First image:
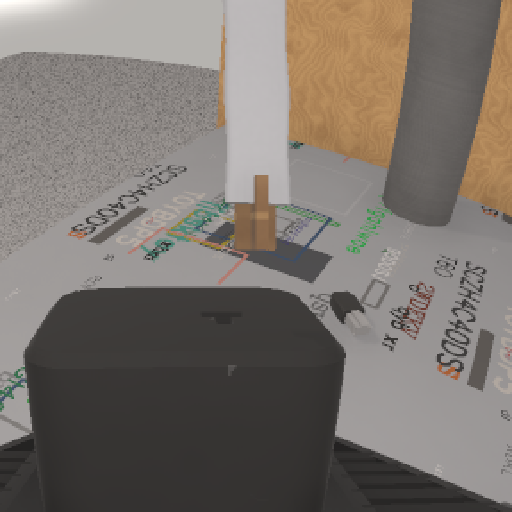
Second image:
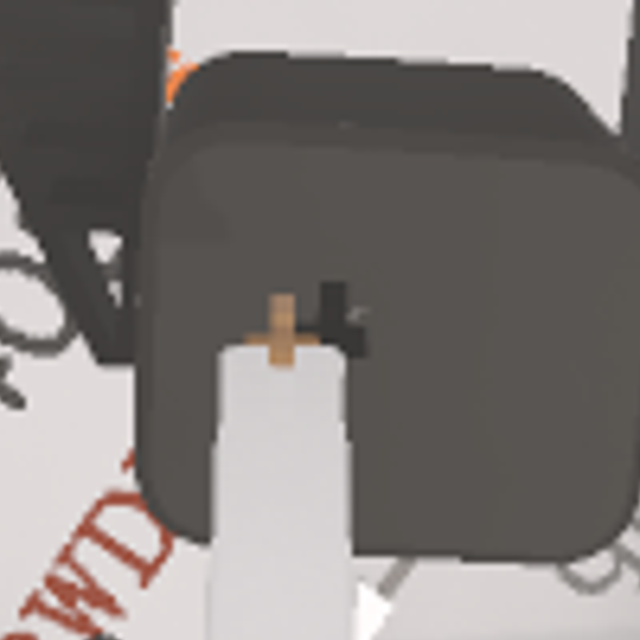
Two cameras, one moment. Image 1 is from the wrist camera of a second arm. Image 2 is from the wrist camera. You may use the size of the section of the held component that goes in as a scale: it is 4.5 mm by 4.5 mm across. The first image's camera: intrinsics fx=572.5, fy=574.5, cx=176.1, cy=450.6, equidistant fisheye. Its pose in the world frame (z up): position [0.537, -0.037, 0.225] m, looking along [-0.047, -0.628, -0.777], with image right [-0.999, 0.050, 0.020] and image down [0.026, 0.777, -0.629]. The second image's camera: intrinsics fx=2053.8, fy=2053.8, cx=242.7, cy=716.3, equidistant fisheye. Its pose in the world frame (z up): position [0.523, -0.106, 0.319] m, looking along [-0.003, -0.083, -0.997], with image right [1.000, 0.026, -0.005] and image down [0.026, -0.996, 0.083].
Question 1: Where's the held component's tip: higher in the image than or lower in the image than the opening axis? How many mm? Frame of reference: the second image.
Higher, 2 mm

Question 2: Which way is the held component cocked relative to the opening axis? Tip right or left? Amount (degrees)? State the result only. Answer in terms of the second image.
0°

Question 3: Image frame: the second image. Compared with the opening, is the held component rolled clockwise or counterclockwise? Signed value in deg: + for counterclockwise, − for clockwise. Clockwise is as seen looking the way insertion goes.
+3

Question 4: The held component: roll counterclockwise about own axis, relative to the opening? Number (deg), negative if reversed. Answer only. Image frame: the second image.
+3

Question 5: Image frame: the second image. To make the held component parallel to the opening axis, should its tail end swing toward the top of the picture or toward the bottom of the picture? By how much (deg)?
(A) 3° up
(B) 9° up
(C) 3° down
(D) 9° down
B
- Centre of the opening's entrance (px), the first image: (223, 317)
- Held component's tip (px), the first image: (257, 249)
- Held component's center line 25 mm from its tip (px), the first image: (255, 40)
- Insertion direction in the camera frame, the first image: [0.00, 0.87, 0.49]
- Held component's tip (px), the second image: (282, 327)
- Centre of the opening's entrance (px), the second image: (332, 319)
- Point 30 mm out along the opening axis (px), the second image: (348, 466)
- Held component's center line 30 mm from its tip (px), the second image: (281, 578)
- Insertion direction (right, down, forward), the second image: [0.01, -0.44, 0.90]
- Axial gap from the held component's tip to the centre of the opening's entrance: 9 mm
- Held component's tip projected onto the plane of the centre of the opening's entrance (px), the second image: (281, 293)
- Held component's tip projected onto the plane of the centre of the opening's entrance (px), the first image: (254, 322)
